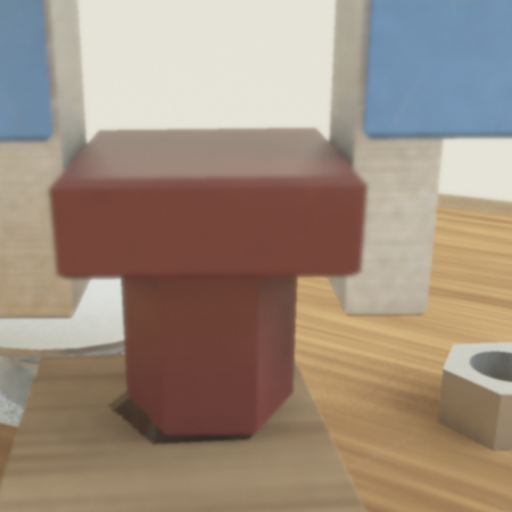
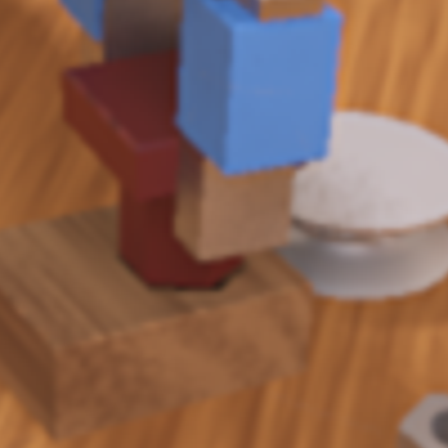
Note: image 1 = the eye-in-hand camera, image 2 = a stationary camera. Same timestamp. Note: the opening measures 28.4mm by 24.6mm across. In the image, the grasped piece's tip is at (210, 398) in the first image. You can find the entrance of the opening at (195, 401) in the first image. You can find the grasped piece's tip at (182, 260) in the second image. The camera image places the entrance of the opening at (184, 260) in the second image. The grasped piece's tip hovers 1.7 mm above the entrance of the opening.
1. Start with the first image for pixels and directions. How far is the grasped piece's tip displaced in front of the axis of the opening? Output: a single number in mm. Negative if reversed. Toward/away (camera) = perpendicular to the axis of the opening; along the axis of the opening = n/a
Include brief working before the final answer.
The first image: leading end at (210, 398), opening at (195, 401)
The second image: leading end at (182, 260), opening at (184, 260)
Let g be the gap along the axis, d the offset away from the first image's camera, and s the offset to the right in the first image
s ≈ 2.5 mm
In the first image it looks 0.6 mm out along the axis: 0.88 g + 0.47 d - 0.01 s = 0.6
In the second image it looks -0.5 mm across the axis (right is positive): 0.89 d + 0.46 s = -0.5
Solving: g = 1.7 mm, d = -1.9 mm
Answer: 1.9
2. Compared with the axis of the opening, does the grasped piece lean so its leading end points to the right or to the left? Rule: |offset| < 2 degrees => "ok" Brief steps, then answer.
Leading end at (210, 398)
30 mm back along its center line: (208, 228)
If it were straight, that would be at (209, 226)
The difference has a component of 0.6 px to the left
At about 6.42 px/mm, that's 0.6 / 6.42 = 0.1 mm
Its back end leans asin(0.1 / 30) = 0° that way
Answer: ok
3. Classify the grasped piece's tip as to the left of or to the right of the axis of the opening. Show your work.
Leading end at (210, 398), opening at (195, 401)
Gap along the axis ≈ 1.7 mm
Pushed straight in, it lands at (210, 406)
Its miss has a component of 14.5 px to the right
Scale that way ≈ 5.81 px/mm
Offset = 14.5 / 5.81 = 2.5 mm
Answer: Right
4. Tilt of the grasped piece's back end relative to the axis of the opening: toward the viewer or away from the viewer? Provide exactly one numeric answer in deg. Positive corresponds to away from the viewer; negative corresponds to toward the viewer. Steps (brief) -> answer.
If it were straight, the grasped piece would be seen about 62° from end-on
It's seen about 60° from end-on
Its back end leans 62 - 60 = 2° toward the viewer, so its leading end points away from the viewer
Answer: -2
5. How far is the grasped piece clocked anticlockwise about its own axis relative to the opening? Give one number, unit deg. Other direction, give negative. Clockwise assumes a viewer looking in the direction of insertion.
-5
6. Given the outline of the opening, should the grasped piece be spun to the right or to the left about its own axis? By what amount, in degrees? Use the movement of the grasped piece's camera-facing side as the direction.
5 degrees right
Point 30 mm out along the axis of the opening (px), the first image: (193, 234)
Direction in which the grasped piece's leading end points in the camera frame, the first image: [0.01, 0.93, 0.36]
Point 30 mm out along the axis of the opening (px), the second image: (190, 142)
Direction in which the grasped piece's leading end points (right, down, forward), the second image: [-0.08, 0.80, 0.59]
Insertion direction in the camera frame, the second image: [-0.12, 0.81, 0.57]
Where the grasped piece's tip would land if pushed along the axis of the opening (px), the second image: (181, 266)
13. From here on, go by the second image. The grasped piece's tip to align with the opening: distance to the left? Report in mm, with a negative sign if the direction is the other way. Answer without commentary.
-0.5
